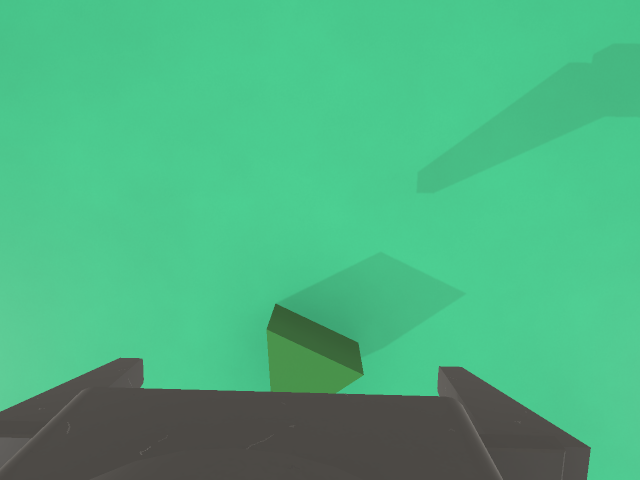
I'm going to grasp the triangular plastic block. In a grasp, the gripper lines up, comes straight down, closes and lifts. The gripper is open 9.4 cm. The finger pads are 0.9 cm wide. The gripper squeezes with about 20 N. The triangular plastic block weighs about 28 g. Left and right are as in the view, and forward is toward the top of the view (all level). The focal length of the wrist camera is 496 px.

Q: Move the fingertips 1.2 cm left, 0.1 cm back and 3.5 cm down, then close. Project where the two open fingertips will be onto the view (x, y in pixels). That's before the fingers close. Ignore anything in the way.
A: [145, 334] and [387, 341]

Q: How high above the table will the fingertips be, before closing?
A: 4.1 cm

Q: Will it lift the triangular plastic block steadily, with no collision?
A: No.

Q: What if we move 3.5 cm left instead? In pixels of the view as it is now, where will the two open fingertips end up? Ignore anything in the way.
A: [35, 369] and [328, 377]
